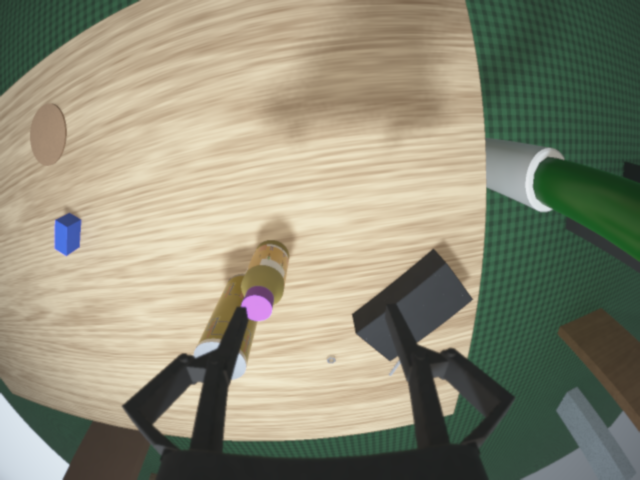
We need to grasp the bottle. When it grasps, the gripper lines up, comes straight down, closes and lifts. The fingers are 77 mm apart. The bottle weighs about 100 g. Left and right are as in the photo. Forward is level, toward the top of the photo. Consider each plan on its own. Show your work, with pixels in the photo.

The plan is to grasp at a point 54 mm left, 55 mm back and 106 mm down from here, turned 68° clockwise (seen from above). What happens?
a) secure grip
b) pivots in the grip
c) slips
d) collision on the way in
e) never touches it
Open fingertips: (240, 261) and (277, 324)
Their height above the table: 92 mm
Way in: clear.
The fingers overlap it by 22 mm from their tips.
Width at the pads: 30 mm
Once gripped, the pads press on it about 25° from head-on.
Weight: about 100 g
Center of mass: (266, 275), 0 mm horizontally from the middle of where it's gripped
The pads can hold that.
Answer: a

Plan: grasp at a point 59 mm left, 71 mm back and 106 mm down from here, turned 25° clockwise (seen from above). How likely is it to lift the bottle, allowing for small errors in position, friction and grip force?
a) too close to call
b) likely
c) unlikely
Open fingertips: (220, 294) and (292, 321)
Their height above the table: 91 mm
Way in: clear.
The fingers overlap it by 22 mm from their tips.
They only catch its edge, so the first finger pushes it aside.
Answer: c

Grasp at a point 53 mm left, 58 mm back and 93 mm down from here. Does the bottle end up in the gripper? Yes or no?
Open fingertips: (220, 303) and (300, 304)
Their height above the table: 104 mm
Way in: clear.
The fingers overlap it by 10 mm from their tips.
Width at the pads: 27 mm
Once gripped, the pads press on it head-on.
Weight: about 100 g
Center of mass: (266, 275), 2 mm horizontally from the middle of where it's gripped
The pads can hold that.
Answer: Yes

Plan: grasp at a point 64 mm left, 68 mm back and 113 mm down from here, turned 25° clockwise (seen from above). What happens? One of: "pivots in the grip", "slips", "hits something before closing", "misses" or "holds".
Open fingertips: (217, 287) and (287, 314)
Their height above the table: 84 mm
Way in: clear.
The fingers overlap it by 29 mm from their tips.
They meet a corner or a slope.
That's too steep for friction to hold.
Answer: slips

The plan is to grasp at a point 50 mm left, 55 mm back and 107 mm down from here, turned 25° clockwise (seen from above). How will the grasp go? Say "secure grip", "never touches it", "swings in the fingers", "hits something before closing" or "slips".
Open fingertips: (227, 279) and (300, 307)
Their height above the table: 90 mm
Way in: clear.
The fingers overlap it by 23 mm from their tips.
Width at the pads: 32 mm
Once gripped, the pads press on it about 25° from head-on.
Weight: about 100 g
Center of mass: (266, 275), 2 mm horizontally from the middle of where it's gripped
The pads can hold that.
Answer: secure grip

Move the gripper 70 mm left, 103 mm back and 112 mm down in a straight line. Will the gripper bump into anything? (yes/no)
Path of the gripper's tip: (316, 314) to (250, 328)
Height above the table: 197 mm to 85 mm
After 124 mm, a finger hits the can at (212, 342).
Answer: yes

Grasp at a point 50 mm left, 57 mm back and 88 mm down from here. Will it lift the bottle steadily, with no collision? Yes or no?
Open fingertips: (221, 306) and (303, 307)
Their height above the table: 109 mm
Way in: clear.
The fingers overlap it by 4 mm from their tips.
Width at the pads: 27 mm
Once gripped, the pads press on it head-on.
Weight: about 100 g
Center of mass: (266, 275), 1 mm horizontally from the middle of where it's gripped
The pads can hold that.
Answer: Yes

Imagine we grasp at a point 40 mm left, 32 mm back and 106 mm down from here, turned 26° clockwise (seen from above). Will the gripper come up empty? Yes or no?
Open fingertips: (233, 258) and (310, 289)
Their height above the table: 91 mm
Way in: clear.
Between the pads: nothing. They close 7 mm to the side of it.
Answer: Yes
